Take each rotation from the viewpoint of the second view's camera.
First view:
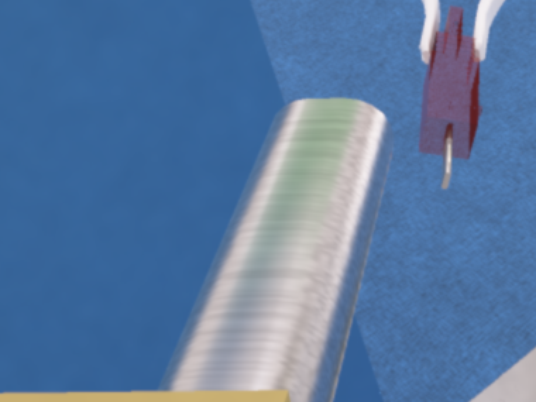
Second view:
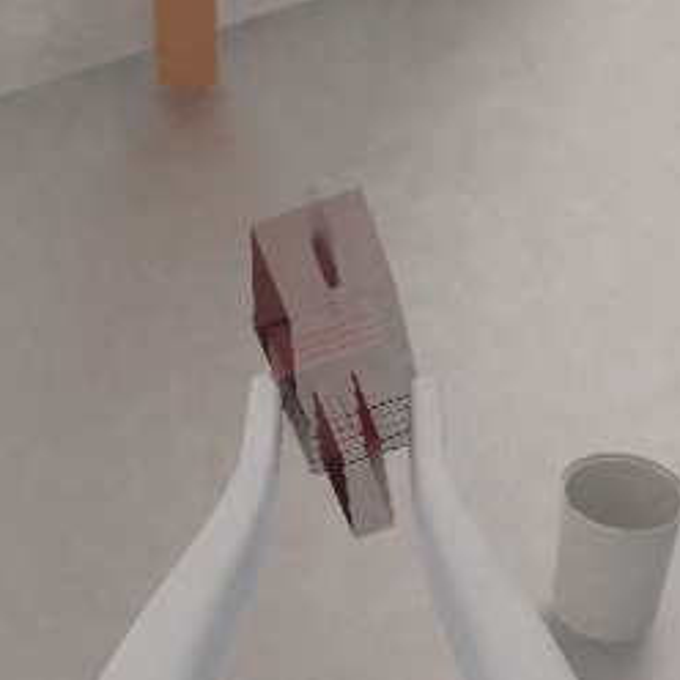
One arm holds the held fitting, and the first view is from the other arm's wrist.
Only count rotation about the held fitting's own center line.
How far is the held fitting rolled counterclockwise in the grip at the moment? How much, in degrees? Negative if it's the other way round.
19.6
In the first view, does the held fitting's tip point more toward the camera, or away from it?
toward
